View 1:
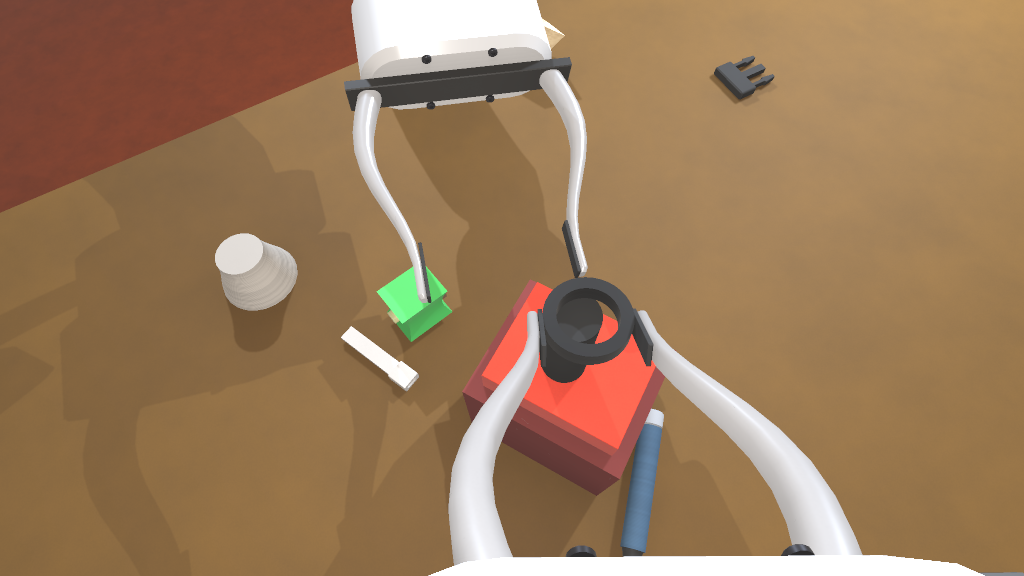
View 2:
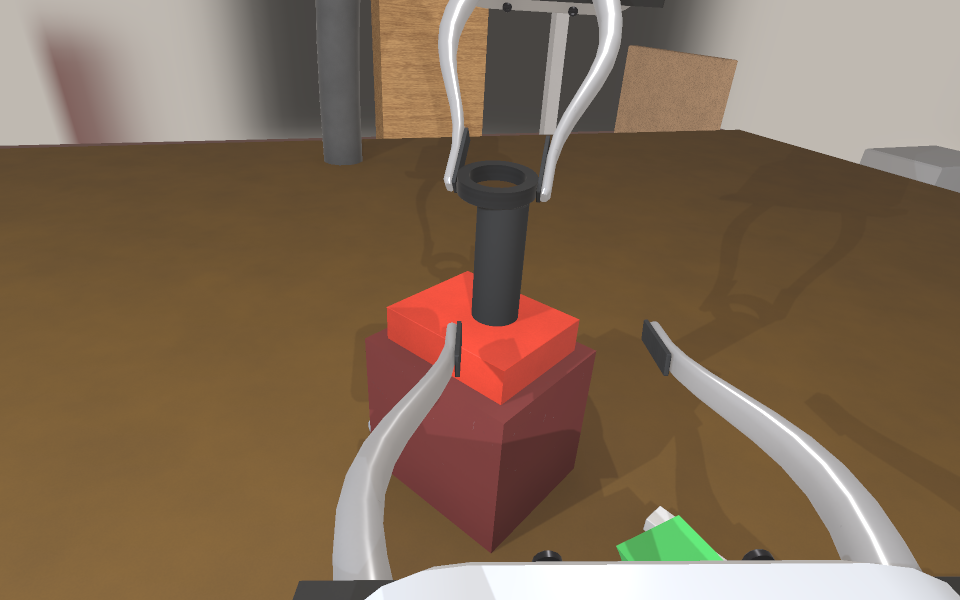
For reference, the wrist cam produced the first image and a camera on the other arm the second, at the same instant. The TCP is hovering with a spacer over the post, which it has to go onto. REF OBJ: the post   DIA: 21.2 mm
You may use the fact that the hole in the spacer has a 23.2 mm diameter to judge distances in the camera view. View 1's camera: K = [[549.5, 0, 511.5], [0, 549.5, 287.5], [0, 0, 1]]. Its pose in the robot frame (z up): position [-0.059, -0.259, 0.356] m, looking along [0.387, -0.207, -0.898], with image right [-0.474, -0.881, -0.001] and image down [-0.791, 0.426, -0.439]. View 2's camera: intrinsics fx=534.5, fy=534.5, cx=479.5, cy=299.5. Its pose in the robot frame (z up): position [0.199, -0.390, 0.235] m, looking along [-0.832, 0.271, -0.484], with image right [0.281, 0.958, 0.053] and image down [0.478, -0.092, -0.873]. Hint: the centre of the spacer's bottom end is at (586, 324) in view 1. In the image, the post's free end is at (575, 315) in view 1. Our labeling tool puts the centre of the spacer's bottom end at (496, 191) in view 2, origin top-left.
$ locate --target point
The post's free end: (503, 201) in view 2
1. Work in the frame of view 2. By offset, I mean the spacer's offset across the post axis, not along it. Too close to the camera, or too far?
Too far.
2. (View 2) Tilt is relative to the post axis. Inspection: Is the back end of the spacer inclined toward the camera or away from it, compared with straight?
The back end is inclined 7° toward the camera.
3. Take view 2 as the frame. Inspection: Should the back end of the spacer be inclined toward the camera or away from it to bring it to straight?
The back end should be inclined 7° away from the camera.
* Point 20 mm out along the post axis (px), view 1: (580, 292)
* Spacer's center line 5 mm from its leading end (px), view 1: (587, 317)
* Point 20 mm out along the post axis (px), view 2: (507, 151)
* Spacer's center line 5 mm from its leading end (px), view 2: (497, 180)
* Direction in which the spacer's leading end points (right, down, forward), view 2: [-0.04, 0.81, 0.59]
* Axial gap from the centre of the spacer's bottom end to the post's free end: 2.1 mm
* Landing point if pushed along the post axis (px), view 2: (496, 196)
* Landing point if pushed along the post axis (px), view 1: (585, 326)
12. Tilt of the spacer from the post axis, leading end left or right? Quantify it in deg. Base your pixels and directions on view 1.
Right, 3°
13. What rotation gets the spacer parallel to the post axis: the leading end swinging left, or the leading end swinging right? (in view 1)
Left
